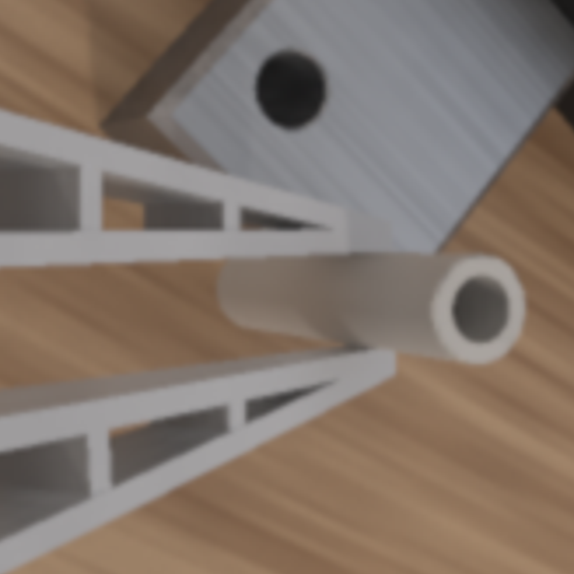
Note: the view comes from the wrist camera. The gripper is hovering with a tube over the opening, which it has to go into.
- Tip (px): (253, 288)
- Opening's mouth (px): (292, 89)
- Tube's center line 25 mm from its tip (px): (345, 297)
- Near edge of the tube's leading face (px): (217, 290)
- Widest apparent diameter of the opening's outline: 77 px
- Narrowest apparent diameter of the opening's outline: 69 px
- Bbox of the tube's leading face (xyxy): [217, 248, 289, 328]
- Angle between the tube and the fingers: 59°
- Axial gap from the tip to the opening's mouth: 0.9 cm
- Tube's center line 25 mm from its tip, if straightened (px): (343, 302)
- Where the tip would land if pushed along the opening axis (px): (228, 284)
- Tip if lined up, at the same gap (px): (320, 84)
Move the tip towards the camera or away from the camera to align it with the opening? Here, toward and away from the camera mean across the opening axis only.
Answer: Away
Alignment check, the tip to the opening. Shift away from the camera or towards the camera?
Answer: Away
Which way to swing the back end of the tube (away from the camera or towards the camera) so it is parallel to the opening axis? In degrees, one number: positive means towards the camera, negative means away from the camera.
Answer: +1
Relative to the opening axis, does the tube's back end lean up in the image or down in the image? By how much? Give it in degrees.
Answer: 1° up
